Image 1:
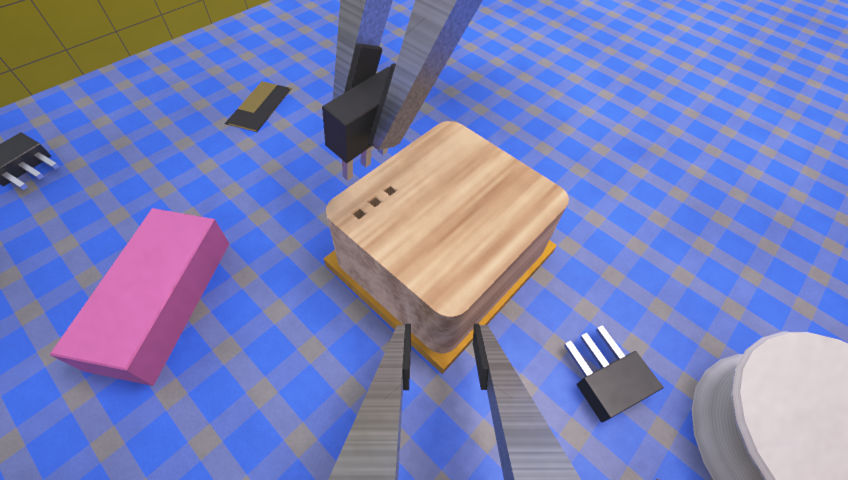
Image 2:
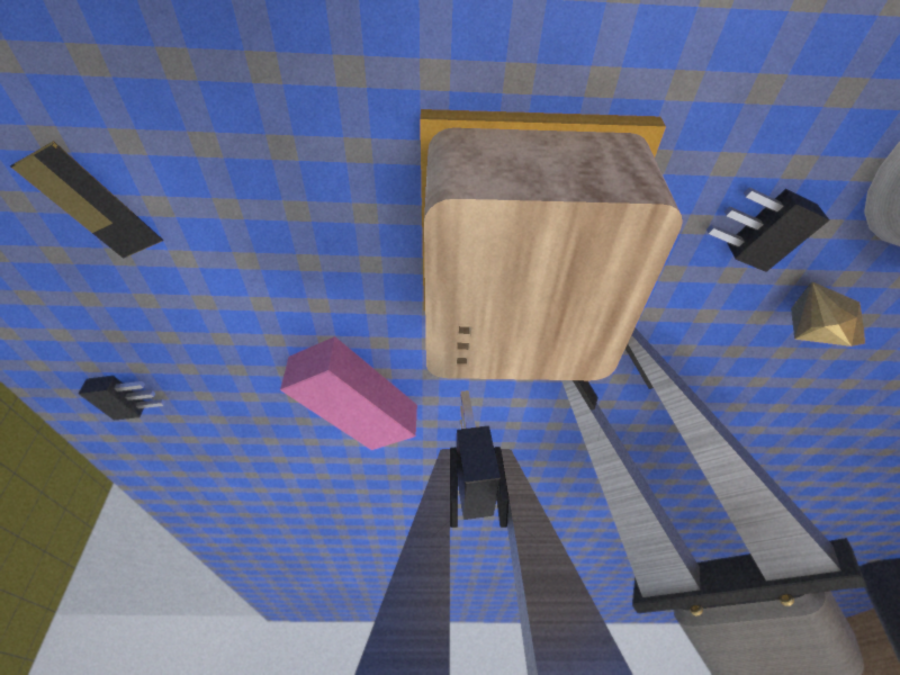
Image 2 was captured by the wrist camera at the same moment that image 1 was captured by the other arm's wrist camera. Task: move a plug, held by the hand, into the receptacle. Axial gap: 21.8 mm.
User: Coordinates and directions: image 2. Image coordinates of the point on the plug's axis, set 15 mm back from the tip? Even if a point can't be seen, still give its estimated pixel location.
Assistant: (471, 451)
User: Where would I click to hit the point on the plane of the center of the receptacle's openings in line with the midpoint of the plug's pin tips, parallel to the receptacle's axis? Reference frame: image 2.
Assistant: (462, 352)
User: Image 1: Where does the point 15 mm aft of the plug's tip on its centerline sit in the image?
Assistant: (367, 132)
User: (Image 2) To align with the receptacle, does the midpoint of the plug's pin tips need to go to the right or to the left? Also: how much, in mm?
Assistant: 0.2 mm right
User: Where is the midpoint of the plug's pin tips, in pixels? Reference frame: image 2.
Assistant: (463, 407)
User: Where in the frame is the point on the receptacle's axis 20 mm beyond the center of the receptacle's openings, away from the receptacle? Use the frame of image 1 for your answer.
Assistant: (371, 163)
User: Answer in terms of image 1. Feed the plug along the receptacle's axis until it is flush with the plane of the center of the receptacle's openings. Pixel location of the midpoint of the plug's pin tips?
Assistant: (369, 205)
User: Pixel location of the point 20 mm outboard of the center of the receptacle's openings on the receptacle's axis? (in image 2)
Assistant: (464, 398)
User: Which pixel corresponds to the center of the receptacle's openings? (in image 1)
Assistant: (375, 201)
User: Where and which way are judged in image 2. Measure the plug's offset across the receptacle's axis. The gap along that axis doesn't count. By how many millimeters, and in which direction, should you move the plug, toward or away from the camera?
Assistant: 2.6 mm toward the camera
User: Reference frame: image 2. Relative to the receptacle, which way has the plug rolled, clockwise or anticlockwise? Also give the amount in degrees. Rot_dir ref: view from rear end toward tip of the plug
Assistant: 1.6 deg anticlockwise
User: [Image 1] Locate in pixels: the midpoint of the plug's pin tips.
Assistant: (365, 163)
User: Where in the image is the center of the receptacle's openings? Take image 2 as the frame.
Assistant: (463, 347)
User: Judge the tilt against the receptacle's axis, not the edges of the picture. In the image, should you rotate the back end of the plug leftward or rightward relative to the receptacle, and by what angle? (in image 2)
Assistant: Leftward, 7.9°
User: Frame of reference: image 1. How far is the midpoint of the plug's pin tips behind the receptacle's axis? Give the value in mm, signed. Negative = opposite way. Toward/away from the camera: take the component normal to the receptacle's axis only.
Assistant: -1.7
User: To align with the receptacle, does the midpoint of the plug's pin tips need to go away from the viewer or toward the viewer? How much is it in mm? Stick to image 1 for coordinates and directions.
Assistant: 1.7 mm away
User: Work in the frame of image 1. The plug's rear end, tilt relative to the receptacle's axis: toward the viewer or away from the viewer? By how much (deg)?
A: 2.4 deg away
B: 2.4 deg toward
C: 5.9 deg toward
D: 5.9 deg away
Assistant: C
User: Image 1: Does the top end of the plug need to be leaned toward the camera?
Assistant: No
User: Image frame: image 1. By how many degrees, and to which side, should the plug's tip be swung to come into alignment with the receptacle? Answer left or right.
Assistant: 5.1 degrees, right
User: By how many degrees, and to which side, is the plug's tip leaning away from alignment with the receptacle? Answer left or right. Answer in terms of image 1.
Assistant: 5.1 degrees, left
